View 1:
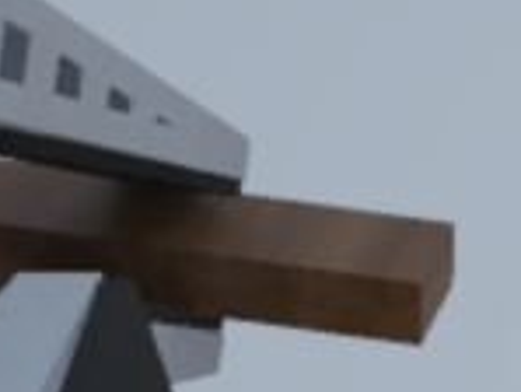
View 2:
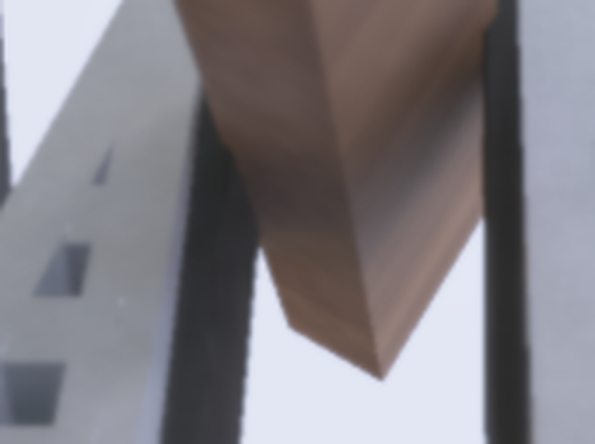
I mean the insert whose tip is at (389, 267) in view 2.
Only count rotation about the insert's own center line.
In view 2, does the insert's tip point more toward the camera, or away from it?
away
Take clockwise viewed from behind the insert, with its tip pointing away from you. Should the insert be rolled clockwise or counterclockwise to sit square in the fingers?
counterclockwise
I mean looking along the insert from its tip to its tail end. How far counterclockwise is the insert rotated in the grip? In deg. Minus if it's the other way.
+30
